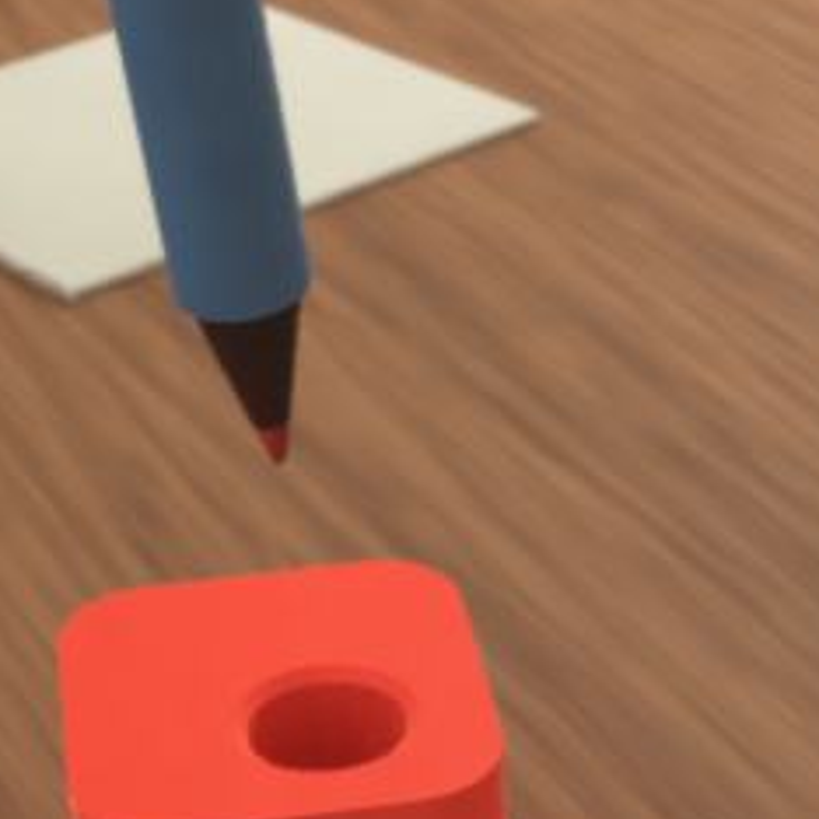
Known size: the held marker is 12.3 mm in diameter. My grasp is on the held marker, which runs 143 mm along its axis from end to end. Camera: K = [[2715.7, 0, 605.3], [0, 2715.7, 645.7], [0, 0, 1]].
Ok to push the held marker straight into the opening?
Not yet. Tilt the held marker's top 5.1° to the right and 4.5° further from the camera, pivoting on its bottom. Move the held marker 2.3 mm to the right. Then slide it straight in.
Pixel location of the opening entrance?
[326, 716]
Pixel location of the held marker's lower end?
[279, 461]
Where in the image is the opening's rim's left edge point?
[244, 724]
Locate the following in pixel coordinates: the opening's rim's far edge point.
[321, 672]
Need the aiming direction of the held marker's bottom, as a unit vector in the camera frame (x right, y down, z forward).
[0.09, 0.78, 0.62]
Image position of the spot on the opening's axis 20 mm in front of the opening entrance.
[311, 540]
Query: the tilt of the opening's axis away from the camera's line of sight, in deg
55.5°
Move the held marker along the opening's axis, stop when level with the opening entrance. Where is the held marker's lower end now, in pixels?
[302, 718]
